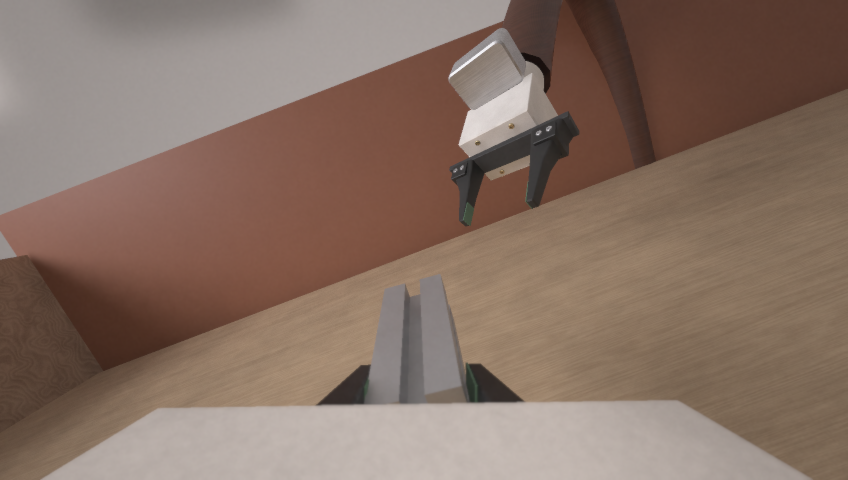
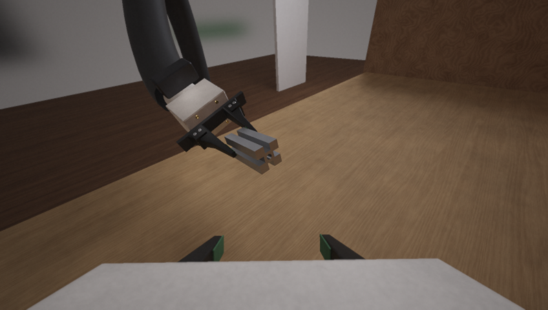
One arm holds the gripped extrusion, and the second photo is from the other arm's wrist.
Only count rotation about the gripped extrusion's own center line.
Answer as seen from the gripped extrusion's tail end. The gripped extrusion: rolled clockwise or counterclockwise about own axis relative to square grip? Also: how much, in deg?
16° counterclockwise
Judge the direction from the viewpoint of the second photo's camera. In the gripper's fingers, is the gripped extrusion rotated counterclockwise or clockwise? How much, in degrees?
16° clockwise
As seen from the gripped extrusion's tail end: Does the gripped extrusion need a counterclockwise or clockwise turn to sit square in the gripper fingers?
Clockwise
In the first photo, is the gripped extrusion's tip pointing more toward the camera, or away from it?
Away
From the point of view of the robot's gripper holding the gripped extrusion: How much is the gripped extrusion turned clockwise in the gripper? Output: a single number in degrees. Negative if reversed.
-16
